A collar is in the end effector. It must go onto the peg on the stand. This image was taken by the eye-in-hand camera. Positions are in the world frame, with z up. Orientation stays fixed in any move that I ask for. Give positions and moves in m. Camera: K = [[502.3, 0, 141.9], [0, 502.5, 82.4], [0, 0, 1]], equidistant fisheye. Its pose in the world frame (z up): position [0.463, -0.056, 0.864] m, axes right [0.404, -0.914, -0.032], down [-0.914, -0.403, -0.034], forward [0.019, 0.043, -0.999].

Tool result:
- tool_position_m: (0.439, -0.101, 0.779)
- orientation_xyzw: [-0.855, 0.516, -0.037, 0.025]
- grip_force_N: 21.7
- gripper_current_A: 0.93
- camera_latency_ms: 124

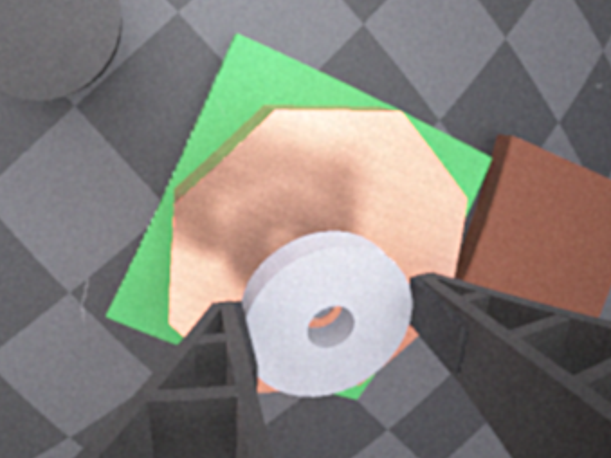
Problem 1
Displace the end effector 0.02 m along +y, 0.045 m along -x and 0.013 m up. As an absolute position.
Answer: (0.394, -0.081, 0.792)
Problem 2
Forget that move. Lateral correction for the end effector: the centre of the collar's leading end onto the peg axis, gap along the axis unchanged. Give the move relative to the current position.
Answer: (0.000, 0.000, 0.000)
